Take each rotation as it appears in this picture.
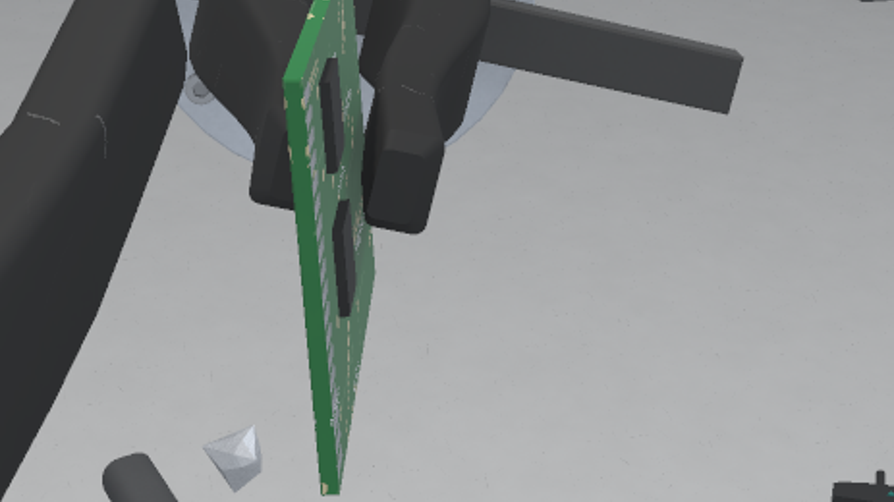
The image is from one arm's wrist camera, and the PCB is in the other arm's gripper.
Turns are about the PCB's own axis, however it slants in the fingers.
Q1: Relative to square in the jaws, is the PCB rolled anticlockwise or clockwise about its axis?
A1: anticlockwise
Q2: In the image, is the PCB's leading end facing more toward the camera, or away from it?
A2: toward
